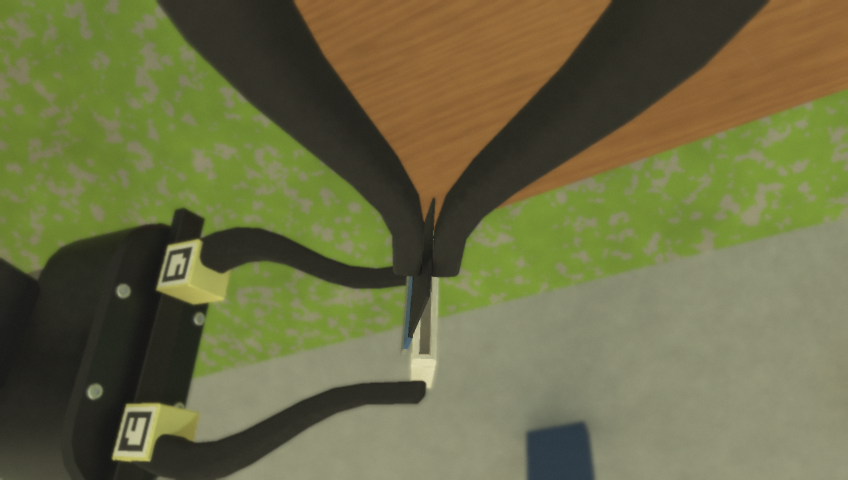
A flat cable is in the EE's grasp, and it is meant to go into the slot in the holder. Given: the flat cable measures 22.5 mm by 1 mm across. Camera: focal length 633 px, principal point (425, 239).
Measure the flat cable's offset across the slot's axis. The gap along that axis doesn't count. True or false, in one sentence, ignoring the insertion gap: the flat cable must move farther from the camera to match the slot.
True, it must move farther from the camera.

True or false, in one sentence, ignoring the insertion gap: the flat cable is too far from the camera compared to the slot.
False, it is not too far from the camera.

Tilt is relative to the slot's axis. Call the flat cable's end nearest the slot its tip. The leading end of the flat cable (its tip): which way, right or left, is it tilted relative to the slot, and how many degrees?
Left, 9°

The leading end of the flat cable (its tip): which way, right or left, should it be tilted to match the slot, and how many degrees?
Right, 9°

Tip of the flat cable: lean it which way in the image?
Right

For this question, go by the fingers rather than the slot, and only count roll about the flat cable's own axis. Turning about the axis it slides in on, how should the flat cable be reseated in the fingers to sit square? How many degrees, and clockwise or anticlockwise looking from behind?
2 degrees anticlockwise

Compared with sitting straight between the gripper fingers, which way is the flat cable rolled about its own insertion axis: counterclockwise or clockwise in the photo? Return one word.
clockwise

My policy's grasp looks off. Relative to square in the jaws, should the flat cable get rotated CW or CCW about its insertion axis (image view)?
CCW

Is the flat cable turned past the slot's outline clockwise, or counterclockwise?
clockwise

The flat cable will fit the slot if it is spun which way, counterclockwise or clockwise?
counterclockwise

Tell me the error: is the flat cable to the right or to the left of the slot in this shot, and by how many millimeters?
To the left, 5 millimeters

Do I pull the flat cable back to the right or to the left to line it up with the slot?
right

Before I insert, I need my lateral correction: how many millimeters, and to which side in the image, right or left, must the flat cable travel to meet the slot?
5 mm, right

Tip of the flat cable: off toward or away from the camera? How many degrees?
Toward, 8°
